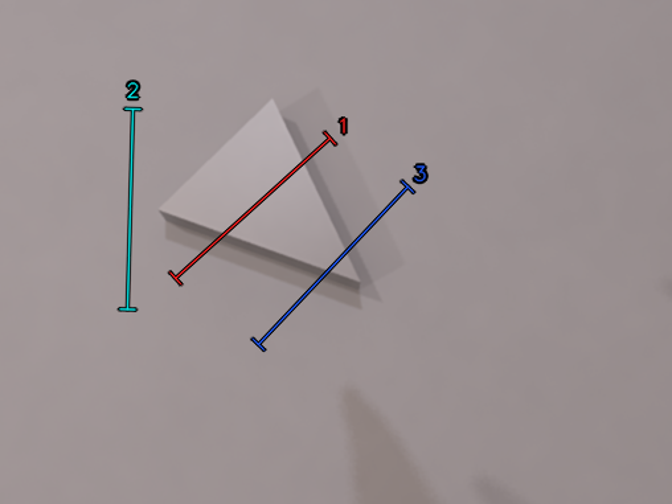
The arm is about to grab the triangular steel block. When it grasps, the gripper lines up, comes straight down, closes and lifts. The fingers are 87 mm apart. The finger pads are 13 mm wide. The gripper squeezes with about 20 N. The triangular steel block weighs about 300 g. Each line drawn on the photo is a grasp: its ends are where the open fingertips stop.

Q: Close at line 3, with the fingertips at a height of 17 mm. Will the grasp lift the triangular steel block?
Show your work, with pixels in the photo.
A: Open fingertips: [258, 344] and [407, 186]
Way in: clear.
Between the pads: nothing. They close 3 mm short of it.
Answer: No.
